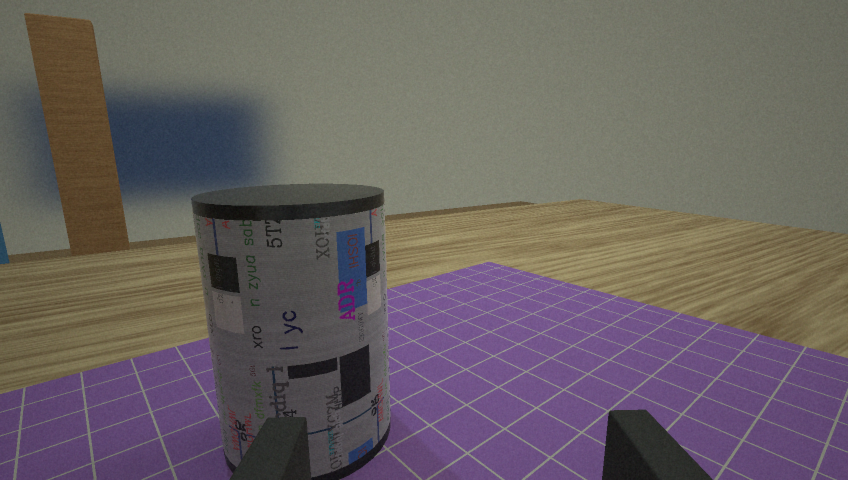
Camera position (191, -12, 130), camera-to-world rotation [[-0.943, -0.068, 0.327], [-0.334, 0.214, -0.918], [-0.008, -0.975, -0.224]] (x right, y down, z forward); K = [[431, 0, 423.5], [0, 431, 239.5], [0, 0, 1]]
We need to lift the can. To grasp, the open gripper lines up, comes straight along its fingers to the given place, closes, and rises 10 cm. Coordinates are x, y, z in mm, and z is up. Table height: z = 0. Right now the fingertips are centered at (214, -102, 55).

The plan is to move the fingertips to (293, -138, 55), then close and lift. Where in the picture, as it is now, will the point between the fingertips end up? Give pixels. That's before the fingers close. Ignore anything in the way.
(284, 342)

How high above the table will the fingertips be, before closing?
55 mm

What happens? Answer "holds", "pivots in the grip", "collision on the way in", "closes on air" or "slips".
slips

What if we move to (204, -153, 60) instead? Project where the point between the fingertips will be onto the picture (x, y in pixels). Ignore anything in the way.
(526, 346)

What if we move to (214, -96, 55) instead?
(451, 469)

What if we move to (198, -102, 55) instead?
(523, 468)

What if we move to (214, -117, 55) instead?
(472, 416)

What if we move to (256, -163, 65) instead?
(397, 306)
